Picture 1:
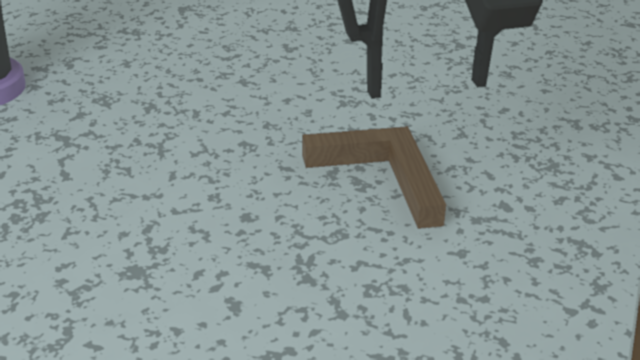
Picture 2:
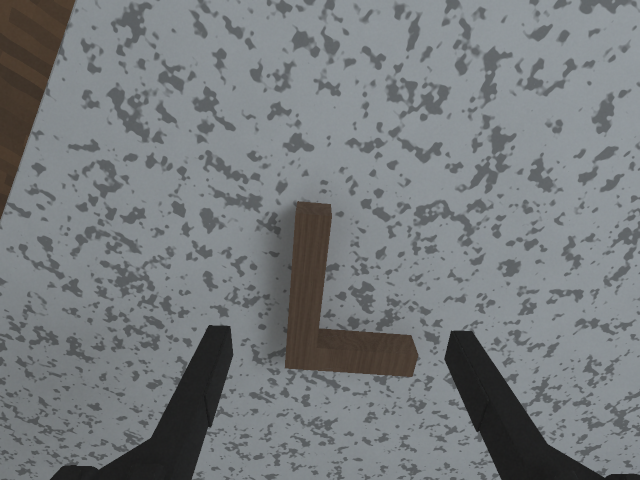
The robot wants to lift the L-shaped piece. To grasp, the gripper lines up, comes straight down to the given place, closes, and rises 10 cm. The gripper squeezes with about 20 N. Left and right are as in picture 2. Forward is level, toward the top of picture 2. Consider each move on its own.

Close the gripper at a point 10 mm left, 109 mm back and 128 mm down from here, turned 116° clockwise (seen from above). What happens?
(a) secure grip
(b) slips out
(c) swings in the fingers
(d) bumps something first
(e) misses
d

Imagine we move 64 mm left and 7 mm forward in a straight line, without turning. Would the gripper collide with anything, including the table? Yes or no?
No

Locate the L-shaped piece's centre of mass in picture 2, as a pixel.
(329, 315)

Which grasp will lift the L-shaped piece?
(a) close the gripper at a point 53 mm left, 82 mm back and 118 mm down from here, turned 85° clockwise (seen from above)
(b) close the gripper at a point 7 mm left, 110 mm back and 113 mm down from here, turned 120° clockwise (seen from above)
(b)

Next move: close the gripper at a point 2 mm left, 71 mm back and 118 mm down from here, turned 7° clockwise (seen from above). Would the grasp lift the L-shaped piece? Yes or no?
Yes

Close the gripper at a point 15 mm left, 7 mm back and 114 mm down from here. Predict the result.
It's held firmly, and lifts cleanly.

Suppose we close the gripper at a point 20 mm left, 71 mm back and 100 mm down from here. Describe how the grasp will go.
The fingers miss it, and close on air.

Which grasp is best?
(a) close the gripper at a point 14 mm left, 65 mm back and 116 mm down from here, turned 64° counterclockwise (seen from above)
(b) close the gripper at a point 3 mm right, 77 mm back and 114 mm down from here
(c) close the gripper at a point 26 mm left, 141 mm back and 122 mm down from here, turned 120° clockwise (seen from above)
(b)
